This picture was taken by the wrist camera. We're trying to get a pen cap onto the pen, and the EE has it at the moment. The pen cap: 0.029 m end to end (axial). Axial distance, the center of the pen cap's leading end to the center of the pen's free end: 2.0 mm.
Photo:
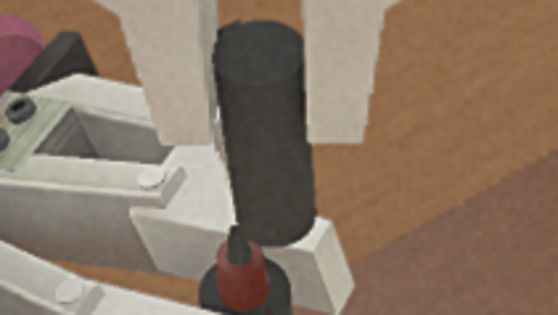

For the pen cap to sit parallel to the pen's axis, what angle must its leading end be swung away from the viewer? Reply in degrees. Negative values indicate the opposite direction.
+0.8
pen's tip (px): [236, 230]
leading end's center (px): [276, 216]
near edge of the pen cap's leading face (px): [280, 249]
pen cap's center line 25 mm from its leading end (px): [261, 78]
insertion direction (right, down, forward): [-0.05, 0.66, 0.75]
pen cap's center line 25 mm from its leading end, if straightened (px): [266, 80]
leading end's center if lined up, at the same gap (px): [235, 221]
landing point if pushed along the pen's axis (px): [277, 226]
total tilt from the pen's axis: 1.5°
